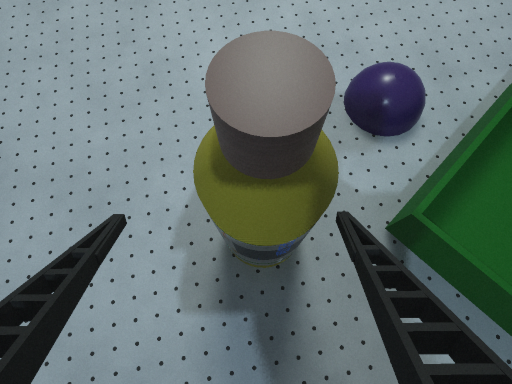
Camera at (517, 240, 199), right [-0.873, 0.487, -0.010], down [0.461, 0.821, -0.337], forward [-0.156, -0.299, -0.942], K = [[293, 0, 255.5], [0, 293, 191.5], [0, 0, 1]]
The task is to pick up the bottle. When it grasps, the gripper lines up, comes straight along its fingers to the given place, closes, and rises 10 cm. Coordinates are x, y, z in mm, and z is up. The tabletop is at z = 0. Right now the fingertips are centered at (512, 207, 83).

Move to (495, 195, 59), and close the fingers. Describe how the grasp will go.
It's held firmly, and lifts cleanly.
